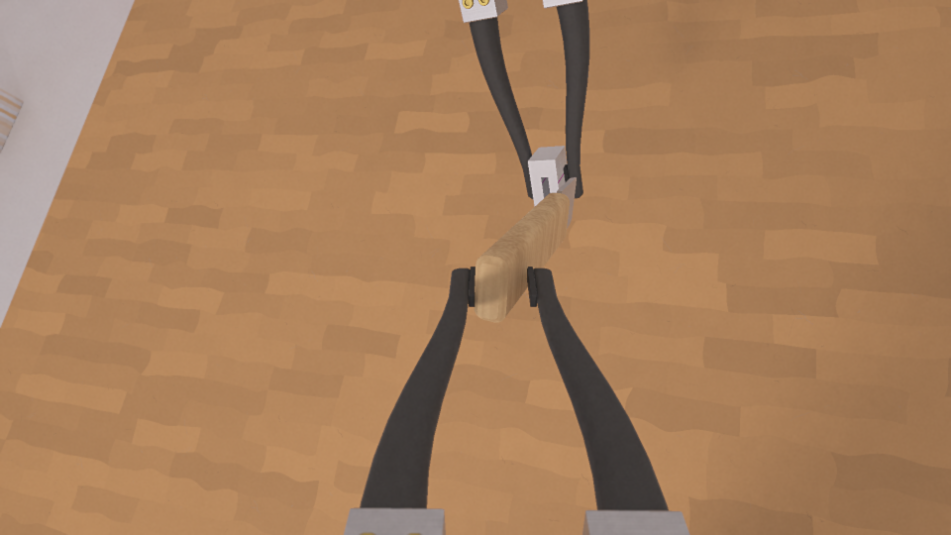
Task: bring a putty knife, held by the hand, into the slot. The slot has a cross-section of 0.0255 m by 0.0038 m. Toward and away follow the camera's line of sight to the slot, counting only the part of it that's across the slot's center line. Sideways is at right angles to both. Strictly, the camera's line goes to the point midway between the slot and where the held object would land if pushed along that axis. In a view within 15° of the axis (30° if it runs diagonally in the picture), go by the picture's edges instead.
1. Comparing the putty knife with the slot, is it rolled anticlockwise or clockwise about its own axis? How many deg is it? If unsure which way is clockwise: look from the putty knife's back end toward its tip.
clockwise, 10 degrees
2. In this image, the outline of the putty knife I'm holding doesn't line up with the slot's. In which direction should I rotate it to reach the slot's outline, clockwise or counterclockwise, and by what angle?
Counterclockwise, 10°.
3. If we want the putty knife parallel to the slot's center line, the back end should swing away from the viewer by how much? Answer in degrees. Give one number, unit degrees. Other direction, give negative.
9
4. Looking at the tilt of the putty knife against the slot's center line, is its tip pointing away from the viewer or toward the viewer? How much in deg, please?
away, 9 degrees
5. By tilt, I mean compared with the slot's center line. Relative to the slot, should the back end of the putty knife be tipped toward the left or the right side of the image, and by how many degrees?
Toward the right side, 5 degrees
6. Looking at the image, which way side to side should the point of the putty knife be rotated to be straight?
Left
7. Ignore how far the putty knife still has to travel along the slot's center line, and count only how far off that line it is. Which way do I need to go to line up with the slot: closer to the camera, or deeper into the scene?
Deeper into the scene.
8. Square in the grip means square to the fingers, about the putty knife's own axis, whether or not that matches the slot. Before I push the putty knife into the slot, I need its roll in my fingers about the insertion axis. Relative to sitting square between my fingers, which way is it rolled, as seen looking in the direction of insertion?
Clockwise
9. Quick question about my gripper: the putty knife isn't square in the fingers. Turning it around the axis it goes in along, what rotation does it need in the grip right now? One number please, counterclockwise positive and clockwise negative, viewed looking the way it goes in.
3°
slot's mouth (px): (547, 199)
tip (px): (573, 198)
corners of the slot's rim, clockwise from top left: (540, 177), (548, 177), (553, 221), (547, 221)
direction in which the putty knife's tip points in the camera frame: [0.38, -0.36, 0.85]
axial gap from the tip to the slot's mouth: 0.007 m
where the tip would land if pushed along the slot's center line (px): (576, 193)
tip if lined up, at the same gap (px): (544, 205)
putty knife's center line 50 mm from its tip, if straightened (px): (547, 245)
